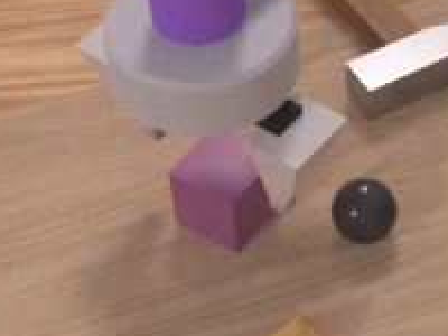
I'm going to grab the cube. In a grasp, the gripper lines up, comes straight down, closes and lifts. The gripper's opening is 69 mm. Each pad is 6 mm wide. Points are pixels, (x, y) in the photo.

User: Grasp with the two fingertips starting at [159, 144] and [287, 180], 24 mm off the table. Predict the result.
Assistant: It's held firmly, and lifts cleanly.
